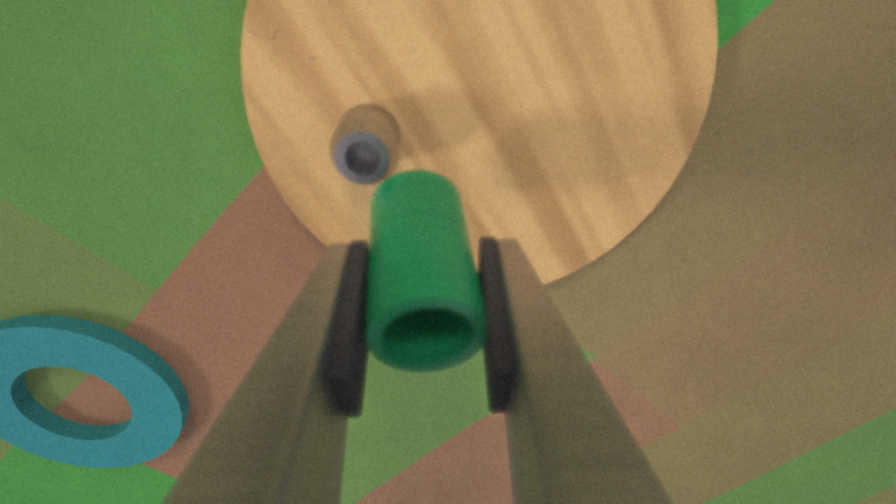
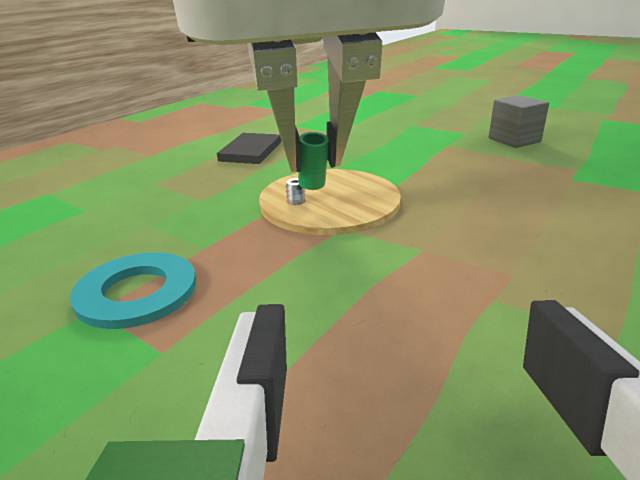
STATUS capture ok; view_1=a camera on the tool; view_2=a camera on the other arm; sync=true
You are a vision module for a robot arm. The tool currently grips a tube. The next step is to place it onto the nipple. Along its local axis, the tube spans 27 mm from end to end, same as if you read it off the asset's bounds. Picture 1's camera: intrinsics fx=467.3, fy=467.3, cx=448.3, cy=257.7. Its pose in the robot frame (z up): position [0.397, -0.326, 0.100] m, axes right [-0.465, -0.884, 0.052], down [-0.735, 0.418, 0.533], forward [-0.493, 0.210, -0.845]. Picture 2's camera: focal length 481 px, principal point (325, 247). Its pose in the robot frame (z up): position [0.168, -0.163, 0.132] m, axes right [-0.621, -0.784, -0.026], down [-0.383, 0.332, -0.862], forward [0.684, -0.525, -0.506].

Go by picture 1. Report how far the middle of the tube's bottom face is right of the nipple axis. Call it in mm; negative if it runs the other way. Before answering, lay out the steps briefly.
Leading end at (416, 207), nipple at (362, 158)
Gap along the axis ≈ 1.7 mm
Pushed straight on, it lands at (416, 203)
Its miss has a component of 59.5 px right
Scale that way ≈ 6.14 px/mm
Offset = 59.5 / 6.14 = 9.7 mm
Final answer: 9.7

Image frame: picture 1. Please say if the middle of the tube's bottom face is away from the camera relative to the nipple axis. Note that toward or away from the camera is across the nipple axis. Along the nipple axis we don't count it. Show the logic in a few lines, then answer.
Picture 1: leading end at (416, 207), nipple at (362, 158)
Picture 2: leading end at (311, 182), nipple at (295, 181)
Let g be the gap along the axis, d the offset away from picture 1's camera, and s the offset to the right in picture 1
s ≈ 9.7 mm
In picture 1 it looks 4.8 mm out along the axis: 0.36 g + 0.92 d - 0.16 s = 4.8
In picture 2 it looks -1.1 mm out along the axis: 0.92 g - 0.38 d - 0.03 s = -1.1
Solving: g = 1.7 mm, d = 6.2 mm
Final answer: Yes

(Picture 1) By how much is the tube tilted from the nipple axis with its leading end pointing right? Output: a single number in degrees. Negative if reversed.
-5

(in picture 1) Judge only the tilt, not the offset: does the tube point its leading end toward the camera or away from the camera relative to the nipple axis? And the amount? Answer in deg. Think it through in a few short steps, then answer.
Leading end at (416, 207)
20 mm back along its center line: (424, 297)
If it were straight, that would be at (415, 275)
The difference has a component of 22.6 px away from the camera
At about 6.16 px/mm, that's 22.6 / 6.16 = 3.7 mm
Its rear end leans asin(3.7 / 20) = 11° that way, so its leading end points toward the camera
Final answer: Toward, 11°
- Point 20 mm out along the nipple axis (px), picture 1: (345, 216)
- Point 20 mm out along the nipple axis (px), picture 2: (292, 147)
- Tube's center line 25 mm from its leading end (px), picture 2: (313, 141)
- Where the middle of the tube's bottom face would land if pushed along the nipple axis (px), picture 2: (311, 185)
